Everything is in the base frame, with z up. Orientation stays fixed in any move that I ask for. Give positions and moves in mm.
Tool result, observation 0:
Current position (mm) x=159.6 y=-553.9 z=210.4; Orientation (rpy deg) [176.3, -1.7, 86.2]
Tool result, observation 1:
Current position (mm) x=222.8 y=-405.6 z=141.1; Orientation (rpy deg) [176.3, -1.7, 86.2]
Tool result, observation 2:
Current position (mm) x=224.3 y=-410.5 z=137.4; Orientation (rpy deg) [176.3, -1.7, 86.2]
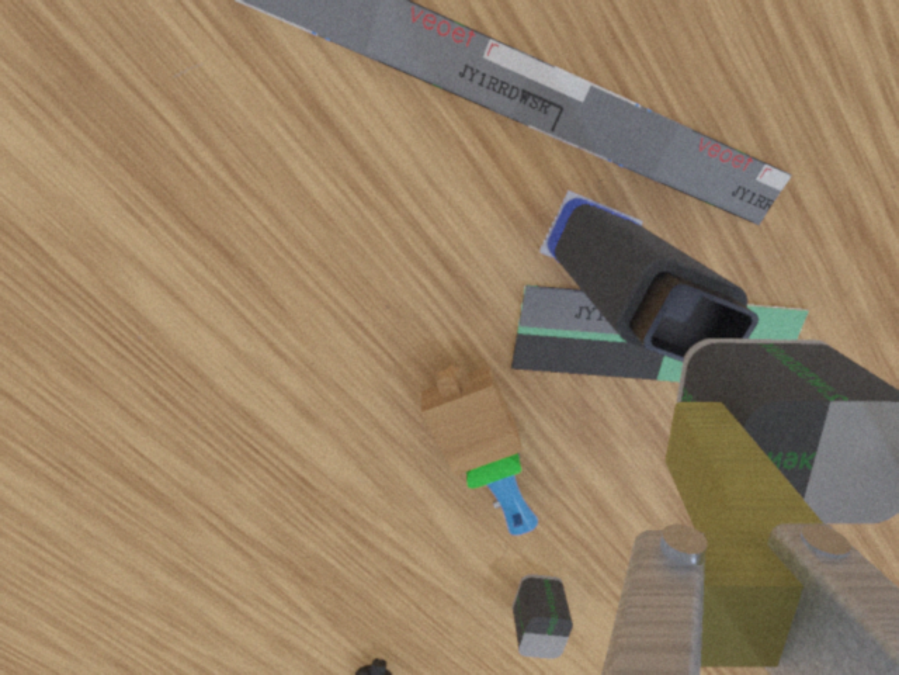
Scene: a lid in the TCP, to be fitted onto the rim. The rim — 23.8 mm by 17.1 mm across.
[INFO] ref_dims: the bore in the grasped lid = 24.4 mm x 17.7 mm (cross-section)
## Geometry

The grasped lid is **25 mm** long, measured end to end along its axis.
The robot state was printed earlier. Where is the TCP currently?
x=224.3 y=-410.5 z=137.4
